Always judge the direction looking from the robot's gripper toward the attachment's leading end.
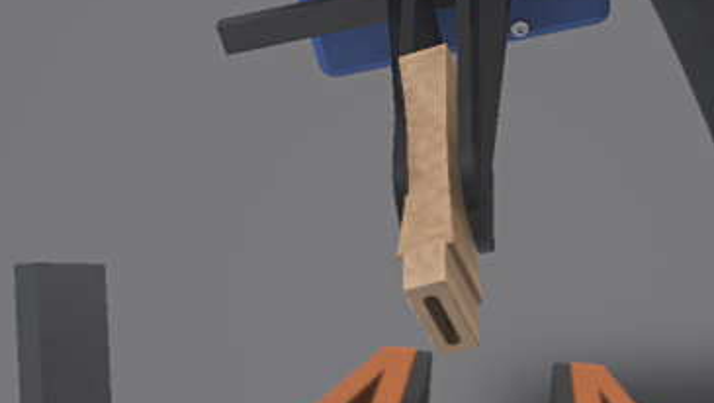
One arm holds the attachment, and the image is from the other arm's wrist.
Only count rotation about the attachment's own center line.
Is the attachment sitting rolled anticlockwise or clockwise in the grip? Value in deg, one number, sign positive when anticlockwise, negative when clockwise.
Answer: -7
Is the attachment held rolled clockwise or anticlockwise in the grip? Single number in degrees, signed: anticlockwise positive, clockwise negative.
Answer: -7
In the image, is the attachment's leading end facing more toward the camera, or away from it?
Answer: Toward
